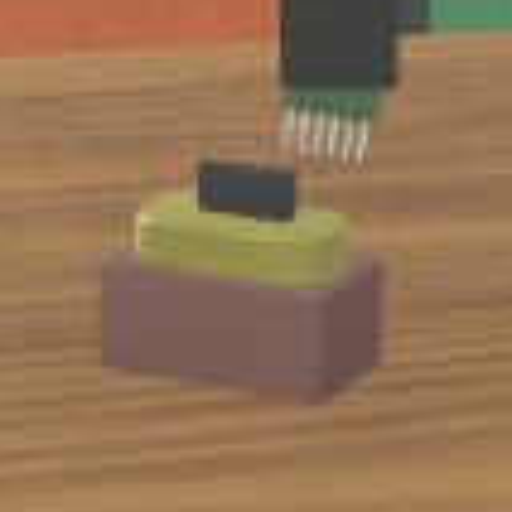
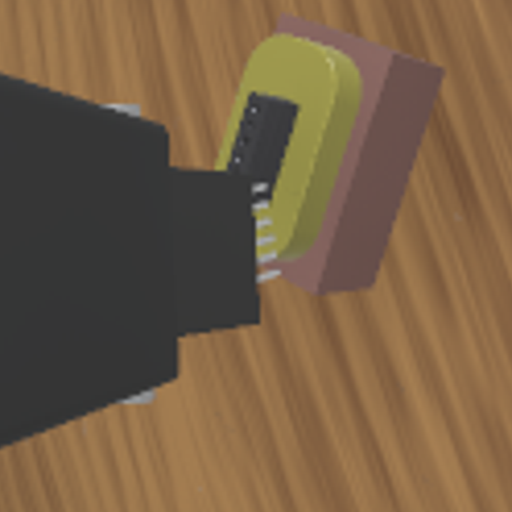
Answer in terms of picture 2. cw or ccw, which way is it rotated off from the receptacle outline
ccw

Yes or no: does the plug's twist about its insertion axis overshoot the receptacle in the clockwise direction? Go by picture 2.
No

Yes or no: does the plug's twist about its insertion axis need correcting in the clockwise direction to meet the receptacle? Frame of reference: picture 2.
Yes

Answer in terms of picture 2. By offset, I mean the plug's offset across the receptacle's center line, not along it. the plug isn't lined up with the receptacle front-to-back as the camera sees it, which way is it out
forward, toward the camera

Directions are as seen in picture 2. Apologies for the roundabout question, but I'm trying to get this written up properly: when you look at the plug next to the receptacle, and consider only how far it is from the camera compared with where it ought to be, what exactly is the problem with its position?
It's too close to the camera

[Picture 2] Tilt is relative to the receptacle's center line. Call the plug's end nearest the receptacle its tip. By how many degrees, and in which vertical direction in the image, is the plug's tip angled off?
10° up

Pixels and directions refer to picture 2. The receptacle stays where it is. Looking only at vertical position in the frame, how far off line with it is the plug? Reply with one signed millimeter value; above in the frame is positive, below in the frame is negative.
-11.9 mm
